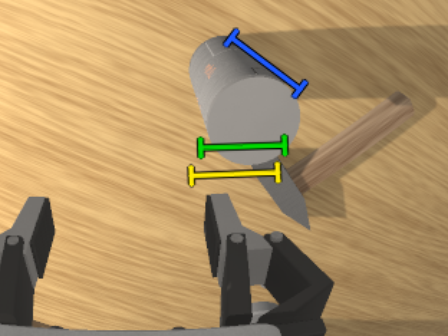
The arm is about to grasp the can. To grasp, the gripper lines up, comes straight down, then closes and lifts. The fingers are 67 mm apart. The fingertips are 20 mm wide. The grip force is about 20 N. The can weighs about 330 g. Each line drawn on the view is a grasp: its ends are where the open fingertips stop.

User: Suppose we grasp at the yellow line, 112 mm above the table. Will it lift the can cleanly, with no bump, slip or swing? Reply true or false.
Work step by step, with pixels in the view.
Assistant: Open fingertips: (191, 175) and (277, 172)
Way in: clear.
Between the pads: nothing. They close 4 mm to the side of it.
Answer: false
